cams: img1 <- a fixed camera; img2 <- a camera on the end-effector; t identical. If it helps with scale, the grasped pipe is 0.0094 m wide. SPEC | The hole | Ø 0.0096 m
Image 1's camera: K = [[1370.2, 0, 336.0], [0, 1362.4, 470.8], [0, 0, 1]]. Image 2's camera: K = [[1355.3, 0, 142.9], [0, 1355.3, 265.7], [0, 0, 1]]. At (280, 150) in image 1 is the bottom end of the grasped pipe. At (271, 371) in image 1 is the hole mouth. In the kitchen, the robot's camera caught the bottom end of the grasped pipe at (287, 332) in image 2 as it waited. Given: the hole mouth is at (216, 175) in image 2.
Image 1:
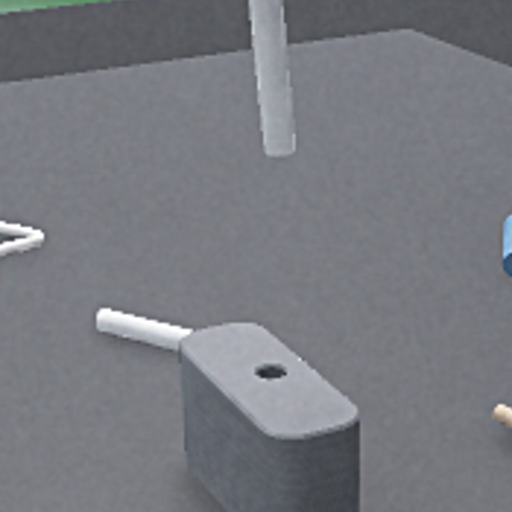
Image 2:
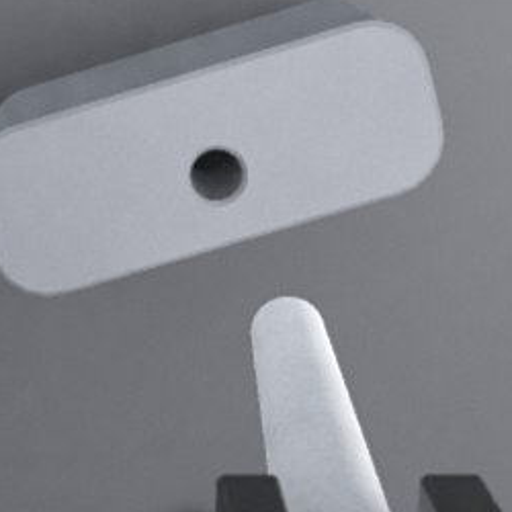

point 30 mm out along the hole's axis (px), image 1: (268, 285)
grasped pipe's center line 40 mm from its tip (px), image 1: (267, 16)
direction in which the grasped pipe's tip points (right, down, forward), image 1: [0.07, 0.81, 0.58]
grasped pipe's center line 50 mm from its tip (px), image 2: (317, 461)
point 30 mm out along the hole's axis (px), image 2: (231, 216)
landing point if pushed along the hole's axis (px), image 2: (236, 204)
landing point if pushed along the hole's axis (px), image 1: (285, 364)
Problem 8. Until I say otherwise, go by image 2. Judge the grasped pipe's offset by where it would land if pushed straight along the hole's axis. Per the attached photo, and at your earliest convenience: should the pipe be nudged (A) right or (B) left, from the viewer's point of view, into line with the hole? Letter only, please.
B
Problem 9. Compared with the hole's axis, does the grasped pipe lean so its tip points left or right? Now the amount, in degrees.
right, 4 degrees
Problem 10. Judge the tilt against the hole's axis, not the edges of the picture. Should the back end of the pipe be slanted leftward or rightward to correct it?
It should be slanted rightward.
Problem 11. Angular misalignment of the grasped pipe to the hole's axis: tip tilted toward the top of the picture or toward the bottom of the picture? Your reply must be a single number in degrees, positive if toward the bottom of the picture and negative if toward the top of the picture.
5
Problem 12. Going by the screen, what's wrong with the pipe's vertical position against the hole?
It's low
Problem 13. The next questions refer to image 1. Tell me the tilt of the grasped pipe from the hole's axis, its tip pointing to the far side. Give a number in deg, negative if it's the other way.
5
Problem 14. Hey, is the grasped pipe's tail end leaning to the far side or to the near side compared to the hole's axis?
near side
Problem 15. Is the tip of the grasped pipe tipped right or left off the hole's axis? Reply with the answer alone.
right
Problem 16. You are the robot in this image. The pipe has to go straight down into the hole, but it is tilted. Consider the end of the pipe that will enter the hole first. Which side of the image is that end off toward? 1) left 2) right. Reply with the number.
2
